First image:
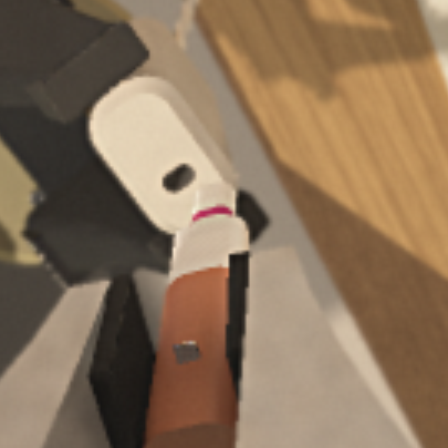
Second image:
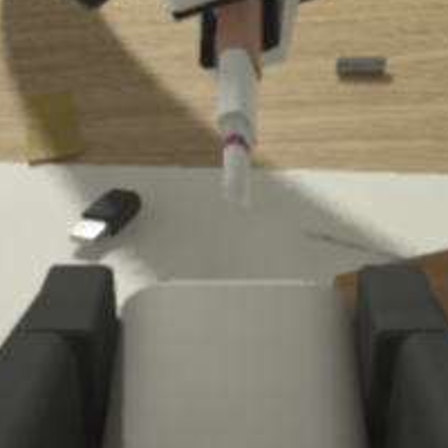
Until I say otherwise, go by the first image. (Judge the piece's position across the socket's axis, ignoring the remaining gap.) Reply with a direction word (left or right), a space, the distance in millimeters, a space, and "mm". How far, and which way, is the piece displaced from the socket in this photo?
right 5.4 mm
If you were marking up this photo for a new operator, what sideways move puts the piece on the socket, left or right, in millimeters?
Left, 5.4 mm
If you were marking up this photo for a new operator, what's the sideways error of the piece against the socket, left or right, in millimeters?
Right, 5.4 mm
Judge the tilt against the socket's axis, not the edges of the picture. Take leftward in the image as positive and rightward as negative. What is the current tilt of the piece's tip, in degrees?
-6.0°
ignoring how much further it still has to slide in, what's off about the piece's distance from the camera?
it's too close
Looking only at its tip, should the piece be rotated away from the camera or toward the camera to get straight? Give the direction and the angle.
Away from the camera, 3.6°
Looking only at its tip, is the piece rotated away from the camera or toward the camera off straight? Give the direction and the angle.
Toward the camera, 3.6°
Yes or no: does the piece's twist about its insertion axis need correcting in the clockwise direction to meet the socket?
No
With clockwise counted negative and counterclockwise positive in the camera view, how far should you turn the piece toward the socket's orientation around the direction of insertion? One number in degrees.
+17.6°
